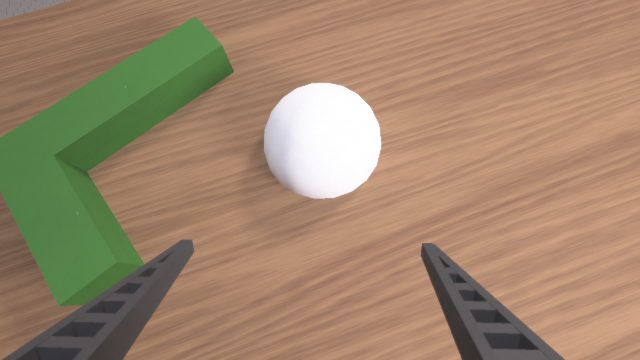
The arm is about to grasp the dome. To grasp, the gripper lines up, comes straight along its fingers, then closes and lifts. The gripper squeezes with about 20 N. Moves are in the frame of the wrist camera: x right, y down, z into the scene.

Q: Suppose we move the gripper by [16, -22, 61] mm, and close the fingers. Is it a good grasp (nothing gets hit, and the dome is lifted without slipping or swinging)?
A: No

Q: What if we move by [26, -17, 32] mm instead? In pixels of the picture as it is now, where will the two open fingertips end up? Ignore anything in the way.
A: [278, 193] and [457, 195]

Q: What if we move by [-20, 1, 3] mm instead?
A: [141, 246] and [362, 249]

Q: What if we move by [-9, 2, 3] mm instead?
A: [172, 250] and [393, 254]

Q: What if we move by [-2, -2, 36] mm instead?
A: [219, 226] and [392, 228]
